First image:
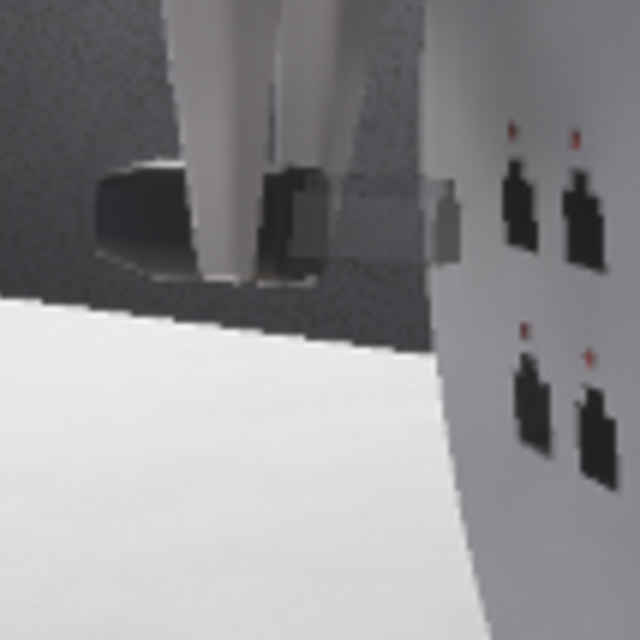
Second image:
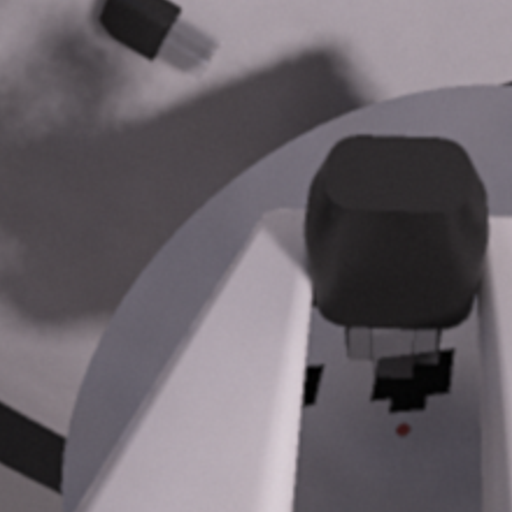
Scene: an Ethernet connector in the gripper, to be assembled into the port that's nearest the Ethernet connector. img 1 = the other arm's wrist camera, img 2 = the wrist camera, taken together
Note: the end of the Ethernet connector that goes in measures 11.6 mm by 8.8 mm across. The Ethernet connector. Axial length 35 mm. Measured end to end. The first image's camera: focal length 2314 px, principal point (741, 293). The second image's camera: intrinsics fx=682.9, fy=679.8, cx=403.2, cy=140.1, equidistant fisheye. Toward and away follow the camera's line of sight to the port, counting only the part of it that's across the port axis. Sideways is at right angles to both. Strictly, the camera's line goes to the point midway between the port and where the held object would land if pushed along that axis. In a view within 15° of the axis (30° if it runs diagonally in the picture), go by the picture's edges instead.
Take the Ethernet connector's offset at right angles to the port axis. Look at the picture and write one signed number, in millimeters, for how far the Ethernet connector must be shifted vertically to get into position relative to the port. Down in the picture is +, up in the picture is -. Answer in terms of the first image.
-1 mm
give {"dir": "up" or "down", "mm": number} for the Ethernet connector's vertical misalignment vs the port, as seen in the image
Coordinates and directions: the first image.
{"dir": "down", "mm": 1}
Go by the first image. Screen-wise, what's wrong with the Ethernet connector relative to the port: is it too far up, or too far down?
It's too far down on the screen.
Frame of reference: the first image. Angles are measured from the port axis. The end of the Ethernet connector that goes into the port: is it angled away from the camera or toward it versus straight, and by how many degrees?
Toward the camera, 28°
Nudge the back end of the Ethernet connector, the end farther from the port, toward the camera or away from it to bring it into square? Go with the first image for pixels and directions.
Toward the camera
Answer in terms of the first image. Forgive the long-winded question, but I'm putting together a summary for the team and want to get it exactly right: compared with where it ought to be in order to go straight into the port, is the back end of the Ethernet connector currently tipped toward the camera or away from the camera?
Away
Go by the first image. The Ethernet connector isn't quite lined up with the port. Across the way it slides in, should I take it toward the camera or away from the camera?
toward
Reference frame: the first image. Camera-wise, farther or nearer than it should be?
Farther
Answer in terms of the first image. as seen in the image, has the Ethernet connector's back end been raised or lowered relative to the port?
it's been raised.
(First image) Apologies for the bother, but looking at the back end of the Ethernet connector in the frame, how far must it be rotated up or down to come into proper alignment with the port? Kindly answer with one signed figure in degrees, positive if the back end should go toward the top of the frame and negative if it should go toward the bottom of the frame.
-8°
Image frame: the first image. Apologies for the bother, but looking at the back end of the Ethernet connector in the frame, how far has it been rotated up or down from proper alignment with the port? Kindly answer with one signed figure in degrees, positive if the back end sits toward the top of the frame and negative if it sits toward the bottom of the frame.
+8°
